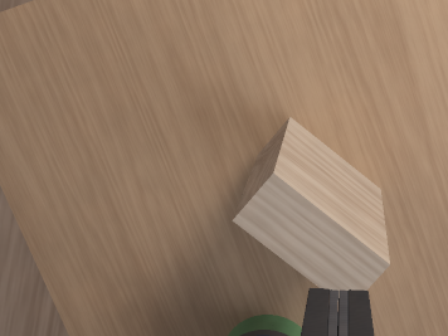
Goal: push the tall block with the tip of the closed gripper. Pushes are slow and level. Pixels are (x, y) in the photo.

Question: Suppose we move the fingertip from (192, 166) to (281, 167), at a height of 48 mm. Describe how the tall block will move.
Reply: It slides, and turns clockwise by about 15° (seen from above).
